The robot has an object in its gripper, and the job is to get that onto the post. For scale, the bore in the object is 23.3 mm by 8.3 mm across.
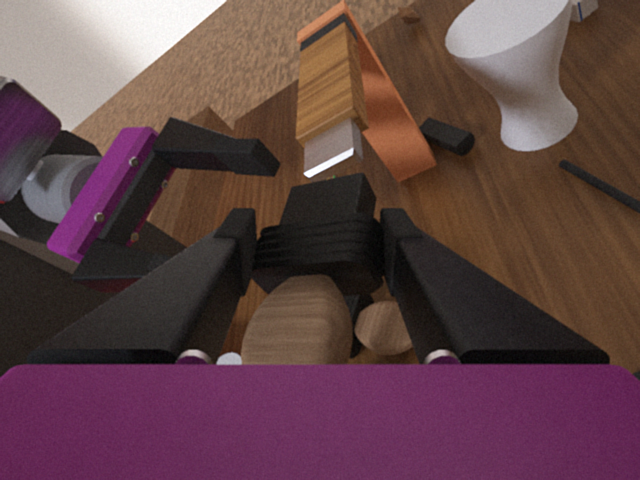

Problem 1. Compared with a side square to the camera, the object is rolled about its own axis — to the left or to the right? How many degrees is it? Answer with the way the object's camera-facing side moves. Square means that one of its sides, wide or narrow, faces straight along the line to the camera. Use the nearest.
34° left

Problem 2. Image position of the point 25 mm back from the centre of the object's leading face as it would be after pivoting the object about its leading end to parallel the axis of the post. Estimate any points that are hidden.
(335, 247)

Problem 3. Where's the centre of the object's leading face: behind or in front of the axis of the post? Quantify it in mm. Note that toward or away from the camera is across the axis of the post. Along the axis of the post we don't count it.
2.2 mm in front

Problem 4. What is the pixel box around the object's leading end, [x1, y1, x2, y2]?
[290, 171, 377, 210]

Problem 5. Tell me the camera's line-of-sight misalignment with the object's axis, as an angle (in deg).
48

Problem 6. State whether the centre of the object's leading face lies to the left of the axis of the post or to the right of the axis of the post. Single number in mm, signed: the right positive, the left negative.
-0.3

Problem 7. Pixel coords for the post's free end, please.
(333, 169)

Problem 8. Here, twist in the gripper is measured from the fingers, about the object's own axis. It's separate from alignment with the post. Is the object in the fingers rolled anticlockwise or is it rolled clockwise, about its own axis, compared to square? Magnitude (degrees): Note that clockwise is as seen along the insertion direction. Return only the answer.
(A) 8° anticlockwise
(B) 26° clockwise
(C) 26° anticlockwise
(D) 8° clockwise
C

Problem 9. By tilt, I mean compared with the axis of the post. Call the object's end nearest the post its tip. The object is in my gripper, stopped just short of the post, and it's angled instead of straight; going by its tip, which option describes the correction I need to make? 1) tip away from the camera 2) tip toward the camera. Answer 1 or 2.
1

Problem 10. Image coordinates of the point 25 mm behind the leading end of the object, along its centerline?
(319, 248)

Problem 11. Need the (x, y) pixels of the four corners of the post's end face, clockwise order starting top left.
(309, 176), (352, 154), (358, 162), (315, 184)

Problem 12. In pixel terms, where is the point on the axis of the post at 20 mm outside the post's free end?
(334, 207)

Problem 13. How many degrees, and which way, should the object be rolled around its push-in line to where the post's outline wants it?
8° counterclockwise.

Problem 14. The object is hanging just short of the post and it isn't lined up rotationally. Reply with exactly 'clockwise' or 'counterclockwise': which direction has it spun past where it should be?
clockwise

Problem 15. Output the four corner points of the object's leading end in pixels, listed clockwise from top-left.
(290, 186), (363, 171), (377, 198), (307, 210)

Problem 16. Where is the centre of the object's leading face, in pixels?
(333, 192)
